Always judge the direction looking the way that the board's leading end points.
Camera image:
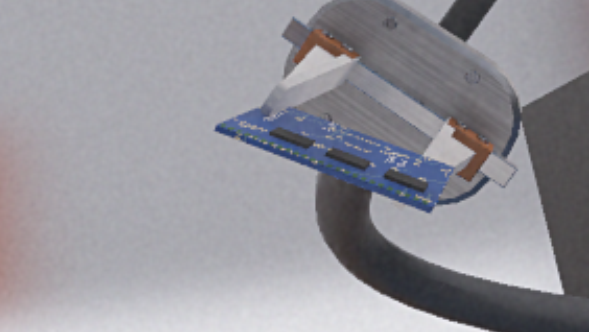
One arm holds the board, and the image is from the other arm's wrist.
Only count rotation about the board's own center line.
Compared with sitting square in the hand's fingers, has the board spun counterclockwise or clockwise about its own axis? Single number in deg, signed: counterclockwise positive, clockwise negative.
-15
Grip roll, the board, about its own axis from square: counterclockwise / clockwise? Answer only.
Clockwise
